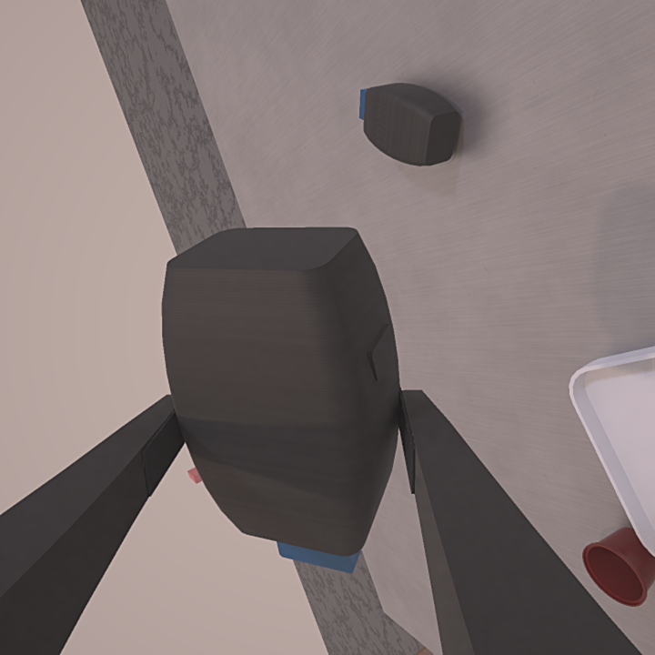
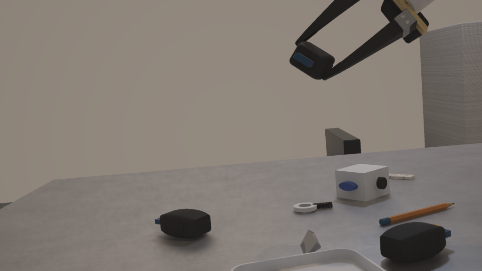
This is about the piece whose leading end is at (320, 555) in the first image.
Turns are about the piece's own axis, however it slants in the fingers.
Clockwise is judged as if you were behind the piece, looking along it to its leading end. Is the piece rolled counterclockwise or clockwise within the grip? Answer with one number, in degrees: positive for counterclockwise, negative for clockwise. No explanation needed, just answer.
-19
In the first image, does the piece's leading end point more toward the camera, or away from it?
Away
